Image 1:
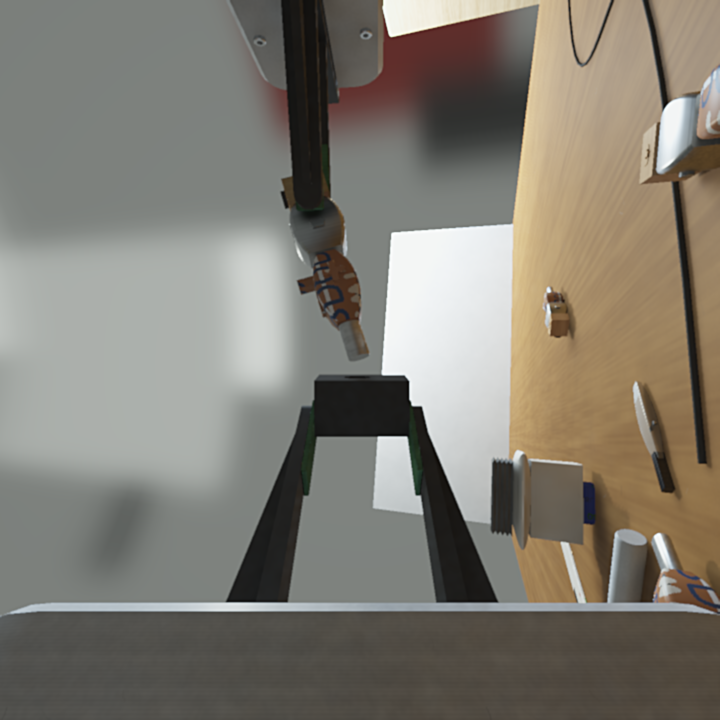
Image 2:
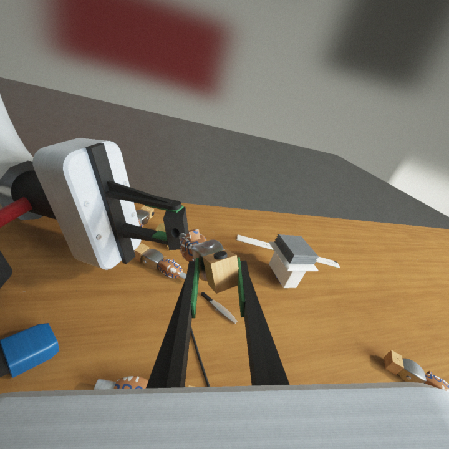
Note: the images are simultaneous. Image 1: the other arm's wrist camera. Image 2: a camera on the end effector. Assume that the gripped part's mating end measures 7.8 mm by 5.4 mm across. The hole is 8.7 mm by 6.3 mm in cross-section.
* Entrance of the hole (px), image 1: x=357, y=377
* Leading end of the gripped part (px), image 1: x=359, y=357
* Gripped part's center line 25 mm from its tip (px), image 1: x=339, y=296
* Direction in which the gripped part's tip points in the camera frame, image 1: [0.29, 0.90, -0.32]
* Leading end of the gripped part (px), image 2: x=182, y=237
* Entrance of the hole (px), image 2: x=175, y=233
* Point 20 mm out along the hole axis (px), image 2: x=171, y=248
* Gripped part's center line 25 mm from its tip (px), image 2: x=193, y=246
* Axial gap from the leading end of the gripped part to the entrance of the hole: 6.0 mm
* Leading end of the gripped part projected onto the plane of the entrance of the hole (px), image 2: x=183, y=233
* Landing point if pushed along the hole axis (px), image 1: x=359, y=374
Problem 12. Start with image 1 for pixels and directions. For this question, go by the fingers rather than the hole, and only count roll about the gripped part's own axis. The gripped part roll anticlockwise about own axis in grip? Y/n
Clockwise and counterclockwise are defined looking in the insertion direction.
Yes
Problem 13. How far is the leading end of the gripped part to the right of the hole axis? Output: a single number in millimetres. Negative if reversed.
0.8
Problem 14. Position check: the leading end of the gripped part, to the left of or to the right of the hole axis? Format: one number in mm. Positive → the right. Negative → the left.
0.8
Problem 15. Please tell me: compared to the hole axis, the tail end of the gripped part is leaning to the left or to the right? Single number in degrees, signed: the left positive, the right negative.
17
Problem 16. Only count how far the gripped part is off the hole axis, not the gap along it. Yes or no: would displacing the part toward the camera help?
Yes
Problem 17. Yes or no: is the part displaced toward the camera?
No
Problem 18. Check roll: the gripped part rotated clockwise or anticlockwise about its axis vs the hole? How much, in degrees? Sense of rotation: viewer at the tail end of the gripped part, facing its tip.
Anticlockwise, 3°
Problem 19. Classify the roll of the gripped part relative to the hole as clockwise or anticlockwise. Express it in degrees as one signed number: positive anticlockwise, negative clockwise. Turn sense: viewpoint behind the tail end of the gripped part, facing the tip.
3
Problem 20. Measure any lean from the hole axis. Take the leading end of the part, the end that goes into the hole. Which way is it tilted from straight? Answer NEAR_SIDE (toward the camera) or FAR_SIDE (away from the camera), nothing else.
NEAR_SIDE
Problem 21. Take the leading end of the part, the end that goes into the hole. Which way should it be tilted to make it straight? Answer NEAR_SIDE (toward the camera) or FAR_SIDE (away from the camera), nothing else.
FAR_SIDE
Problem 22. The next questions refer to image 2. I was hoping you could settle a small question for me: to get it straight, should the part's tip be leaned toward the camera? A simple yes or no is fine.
Yes
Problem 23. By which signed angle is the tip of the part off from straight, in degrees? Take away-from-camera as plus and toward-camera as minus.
+25°
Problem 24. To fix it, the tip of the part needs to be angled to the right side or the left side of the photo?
It needs to be angled to the right side.
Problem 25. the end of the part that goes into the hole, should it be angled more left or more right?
right
